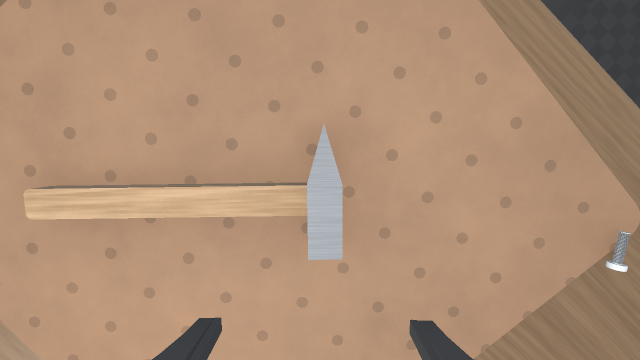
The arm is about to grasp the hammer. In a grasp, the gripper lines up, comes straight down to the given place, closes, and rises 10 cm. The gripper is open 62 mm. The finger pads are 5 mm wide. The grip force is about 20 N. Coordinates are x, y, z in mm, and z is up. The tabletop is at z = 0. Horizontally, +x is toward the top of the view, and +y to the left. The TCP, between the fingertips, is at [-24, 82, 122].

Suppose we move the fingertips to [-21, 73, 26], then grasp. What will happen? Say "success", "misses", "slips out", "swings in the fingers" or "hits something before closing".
misses

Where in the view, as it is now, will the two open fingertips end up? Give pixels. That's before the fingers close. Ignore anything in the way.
[282, 234] and [380, 235]

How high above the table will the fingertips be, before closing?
26 mm
